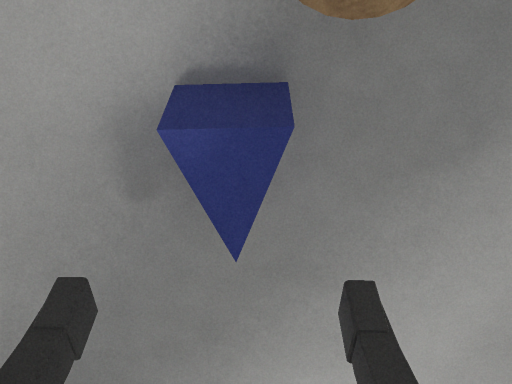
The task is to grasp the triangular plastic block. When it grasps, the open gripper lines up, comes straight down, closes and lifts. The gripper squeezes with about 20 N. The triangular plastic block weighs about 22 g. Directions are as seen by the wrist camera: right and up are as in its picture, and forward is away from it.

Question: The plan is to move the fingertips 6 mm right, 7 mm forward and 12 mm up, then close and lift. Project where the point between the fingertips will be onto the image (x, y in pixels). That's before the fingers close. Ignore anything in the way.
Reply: (237, 250)

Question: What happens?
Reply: A finger catches its edge, and pushes it aside.

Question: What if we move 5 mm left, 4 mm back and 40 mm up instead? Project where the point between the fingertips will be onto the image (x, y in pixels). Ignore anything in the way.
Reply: (198, 153)

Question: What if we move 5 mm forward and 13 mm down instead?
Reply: (218, 335)

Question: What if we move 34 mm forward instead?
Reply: (225, 273)

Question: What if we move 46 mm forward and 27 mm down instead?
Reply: (228, 335)

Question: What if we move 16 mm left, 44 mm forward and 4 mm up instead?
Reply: (185, 258)

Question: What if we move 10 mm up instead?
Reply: (217, 262)

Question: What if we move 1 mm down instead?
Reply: (217, 299)

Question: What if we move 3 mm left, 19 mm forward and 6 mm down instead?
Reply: (213, 300)
